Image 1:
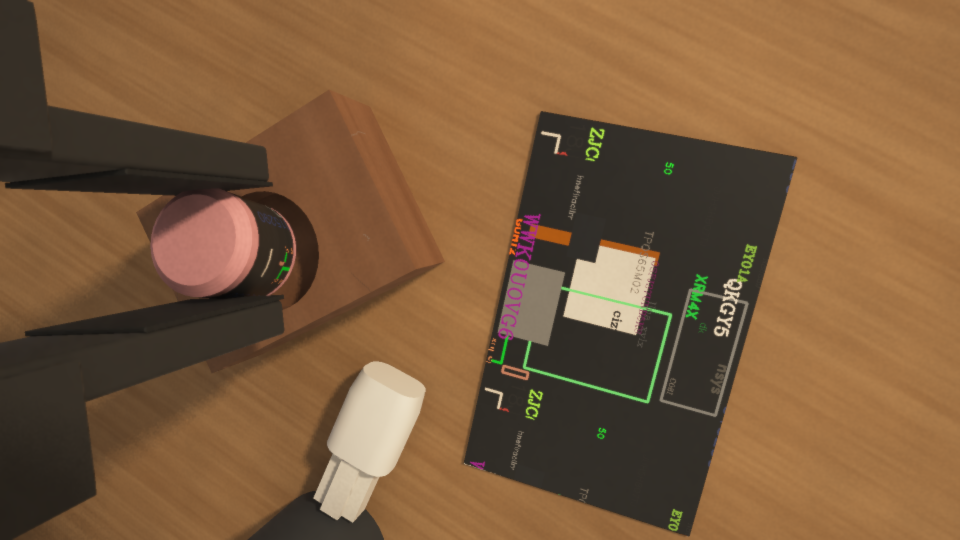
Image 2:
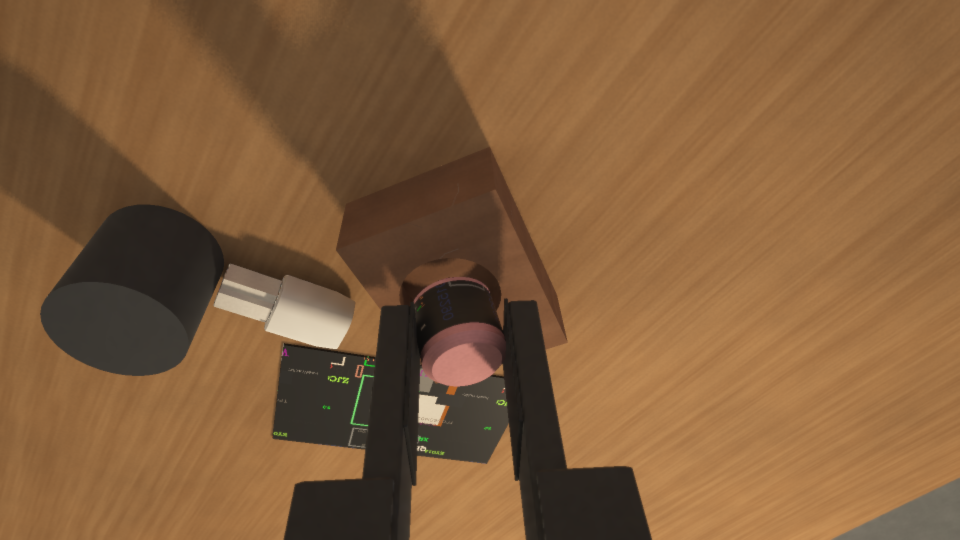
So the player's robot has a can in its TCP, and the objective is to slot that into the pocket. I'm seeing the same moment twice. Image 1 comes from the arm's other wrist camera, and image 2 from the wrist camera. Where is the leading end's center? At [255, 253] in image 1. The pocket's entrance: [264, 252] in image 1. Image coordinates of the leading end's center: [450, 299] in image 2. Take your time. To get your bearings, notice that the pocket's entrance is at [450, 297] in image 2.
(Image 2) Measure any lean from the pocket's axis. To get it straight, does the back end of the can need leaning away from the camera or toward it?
Toward the camera
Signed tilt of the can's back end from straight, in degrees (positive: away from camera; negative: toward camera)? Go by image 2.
+5°
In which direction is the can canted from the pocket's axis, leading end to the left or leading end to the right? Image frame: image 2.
Left
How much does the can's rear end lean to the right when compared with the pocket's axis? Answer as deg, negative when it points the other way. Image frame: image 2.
10
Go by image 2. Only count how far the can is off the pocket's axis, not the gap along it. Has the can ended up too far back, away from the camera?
No
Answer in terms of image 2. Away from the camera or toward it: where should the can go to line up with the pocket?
Away from it
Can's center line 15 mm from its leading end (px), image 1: [213, 244]
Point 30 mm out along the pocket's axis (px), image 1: [159, 263]
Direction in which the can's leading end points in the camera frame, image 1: [0.16, 0.09, 0.98]
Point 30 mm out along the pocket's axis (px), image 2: [452, 388]
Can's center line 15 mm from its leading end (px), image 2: [462, 345]
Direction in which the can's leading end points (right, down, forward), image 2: [-0.23, -0.70, 0.68]
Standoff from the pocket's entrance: 2 mm
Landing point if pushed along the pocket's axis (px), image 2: [450, 295]
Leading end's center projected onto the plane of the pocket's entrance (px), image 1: [260, 252]
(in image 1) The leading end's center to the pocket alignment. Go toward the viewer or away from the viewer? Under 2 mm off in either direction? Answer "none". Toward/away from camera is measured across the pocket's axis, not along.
none
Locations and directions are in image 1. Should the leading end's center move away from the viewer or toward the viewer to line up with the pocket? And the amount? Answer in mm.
1 mm toward
